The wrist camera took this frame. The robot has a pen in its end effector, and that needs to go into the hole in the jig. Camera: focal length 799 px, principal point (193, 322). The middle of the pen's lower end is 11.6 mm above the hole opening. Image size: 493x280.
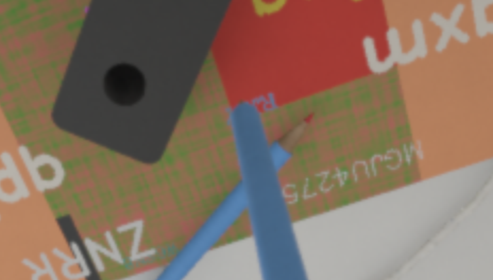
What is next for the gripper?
Move the pen 31.5 mm left and 2.0 mm toward the camera. Then push it straight in.
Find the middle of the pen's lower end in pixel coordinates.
(240, 100)
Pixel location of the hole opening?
(124, 84)
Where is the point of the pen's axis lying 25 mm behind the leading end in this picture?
(248, 131)
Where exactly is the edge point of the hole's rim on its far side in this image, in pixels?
(126, 106)
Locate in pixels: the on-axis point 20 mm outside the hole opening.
(120, 106)
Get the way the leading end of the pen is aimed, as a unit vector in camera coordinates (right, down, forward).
[-0.02, -0.53, 0.85]
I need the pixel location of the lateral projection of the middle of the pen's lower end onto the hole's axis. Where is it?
(122, 97)
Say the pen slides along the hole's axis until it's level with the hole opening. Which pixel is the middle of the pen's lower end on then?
(237, 88)
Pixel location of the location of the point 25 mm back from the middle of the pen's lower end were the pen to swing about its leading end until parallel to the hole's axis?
(248, 131)
